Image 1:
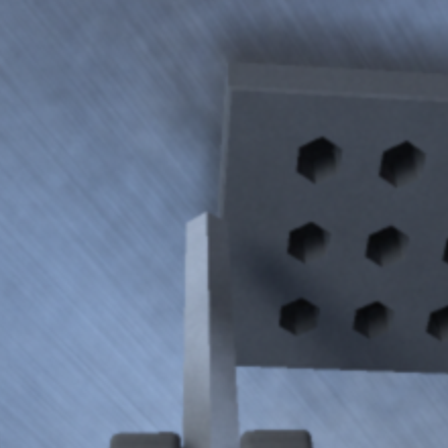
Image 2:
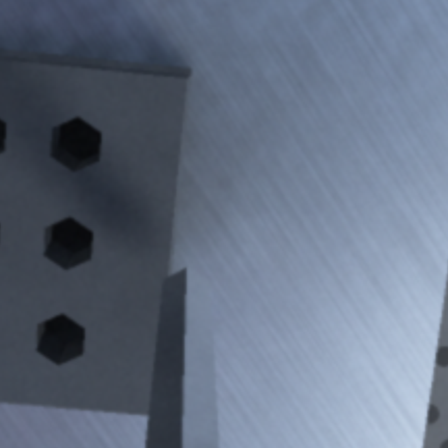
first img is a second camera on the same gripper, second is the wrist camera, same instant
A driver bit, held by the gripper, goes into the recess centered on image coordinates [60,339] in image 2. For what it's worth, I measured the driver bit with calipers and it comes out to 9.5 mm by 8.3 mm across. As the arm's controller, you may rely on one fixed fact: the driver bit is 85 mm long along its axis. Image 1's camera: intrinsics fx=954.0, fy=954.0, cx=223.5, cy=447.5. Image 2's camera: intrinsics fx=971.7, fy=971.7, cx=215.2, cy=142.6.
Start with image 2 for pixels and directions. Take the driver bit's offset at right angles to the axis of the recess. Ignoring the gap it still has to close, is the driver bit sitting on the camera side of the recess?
Yes

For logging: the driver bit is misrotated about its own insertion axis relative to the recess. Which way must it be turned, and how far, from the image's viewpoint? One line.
clockwise 4 degrees

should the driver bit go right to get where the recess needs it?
no

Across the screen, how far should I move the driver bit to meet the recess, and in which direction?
20.2 mm to the left

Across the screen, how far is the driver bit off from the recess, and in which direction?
20.2 mm to the right
